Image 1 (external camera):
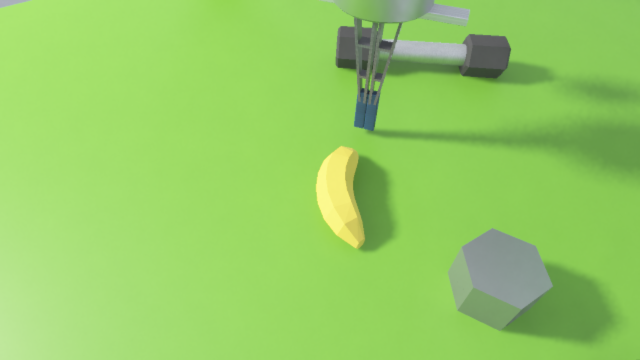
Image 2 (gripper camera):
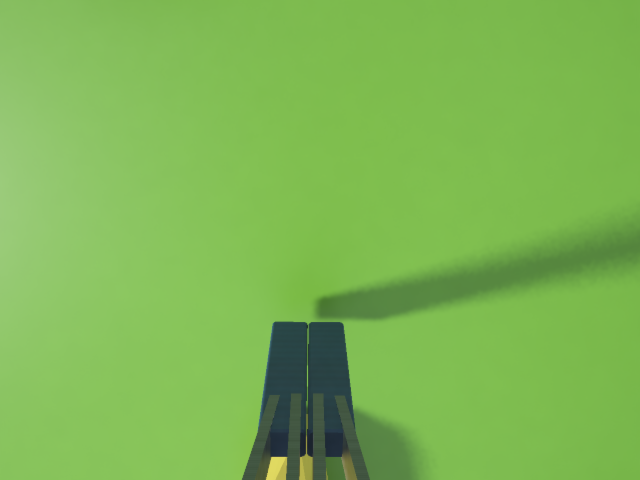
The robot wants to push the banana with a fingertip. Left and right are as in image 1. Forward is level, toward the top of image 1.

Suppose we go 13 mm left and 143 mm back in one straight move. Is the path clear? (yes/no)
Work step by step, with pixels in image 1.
Path of the gripper's tip: (364, 126) to (359, 252)
Height above the table: 8 mm to 8 mm
After 33 mm, a finger hits the banana at (353, 149).
Answer: no
